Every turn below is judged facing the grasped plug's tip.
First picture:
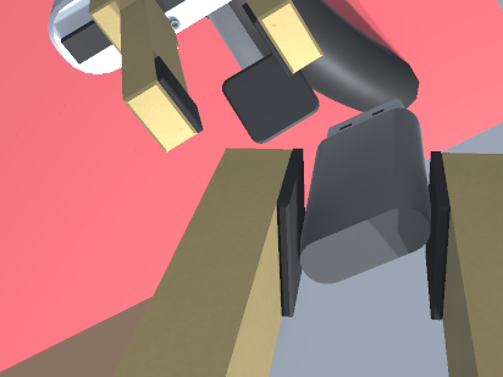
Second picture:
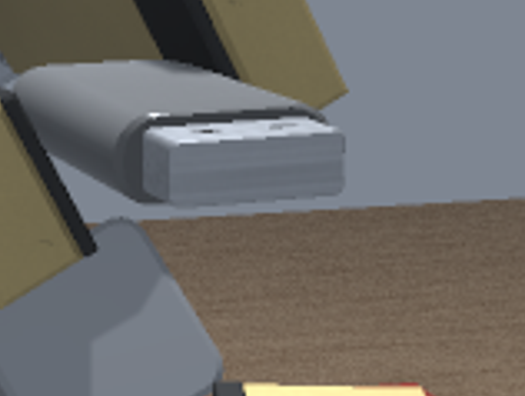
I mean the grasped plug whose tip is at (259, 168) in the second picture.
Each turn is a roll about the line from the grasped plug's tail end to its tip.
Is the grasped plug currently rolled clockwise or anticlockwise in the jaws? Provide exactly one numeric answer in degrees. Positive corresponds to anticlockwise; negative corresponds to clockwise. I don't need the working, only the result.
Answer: -27

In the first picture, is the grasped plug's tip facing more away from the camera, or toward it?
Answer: Away
